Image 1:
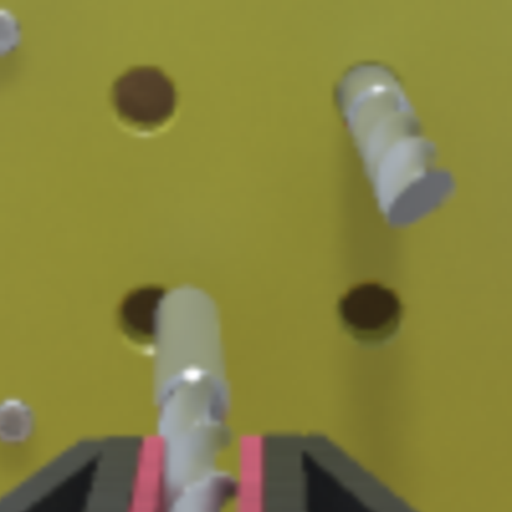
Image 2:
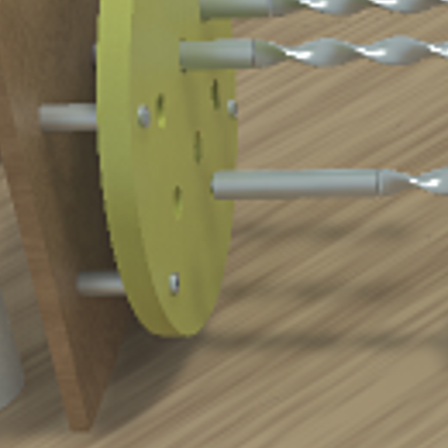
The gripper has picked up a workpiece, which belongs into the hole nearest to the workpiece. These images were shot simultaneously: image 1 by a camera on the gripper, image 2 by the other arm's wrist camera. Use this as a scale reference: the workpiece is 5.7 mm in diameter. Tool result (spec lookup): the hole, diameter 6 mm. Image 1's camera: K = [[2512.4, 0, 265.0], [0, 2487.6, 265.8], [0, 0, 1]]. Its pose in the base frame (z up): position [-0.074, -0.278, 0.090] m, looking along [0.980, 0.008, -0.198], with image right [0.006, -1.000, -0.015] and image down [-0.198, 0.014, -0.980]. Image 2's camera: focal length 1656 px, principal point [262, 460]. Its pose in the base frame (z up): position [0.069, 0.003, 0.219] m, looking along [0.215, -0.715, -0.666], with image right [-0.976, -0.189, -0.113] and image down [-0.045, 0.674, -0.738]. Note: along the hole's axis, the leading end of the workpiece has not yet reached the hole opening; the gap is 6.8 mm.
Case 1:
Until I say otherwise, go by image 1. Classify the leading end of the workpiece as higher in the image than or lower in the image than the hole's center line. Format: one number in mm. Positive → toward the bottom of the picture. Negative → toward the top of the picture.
-1.8
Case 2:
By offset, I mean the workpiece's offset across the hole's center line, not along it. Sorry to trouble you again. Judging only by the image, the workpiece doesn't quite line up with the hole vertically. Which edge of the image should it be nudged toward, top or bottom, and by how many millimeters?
Bottom, 1.8 mm
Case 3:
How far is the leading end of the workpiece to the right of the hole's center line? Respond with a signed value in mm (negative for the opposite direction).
+3.6
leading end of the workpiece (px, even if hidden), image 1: [187, 315]
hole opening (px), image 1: [150, 318]
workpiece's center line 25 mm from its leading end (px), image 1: [191, 380]
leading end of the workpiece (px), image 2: [212, 186]
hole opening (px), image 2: [177, 203]
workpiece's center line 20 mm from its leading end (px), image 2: [311, 184]
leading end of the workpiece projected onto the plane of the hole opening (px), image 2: [180, 186]
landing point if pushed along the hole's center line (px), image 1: [187, 300]
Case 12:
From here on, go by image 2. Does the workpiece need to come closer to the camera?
Yes.
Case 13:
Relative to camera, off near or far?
Far
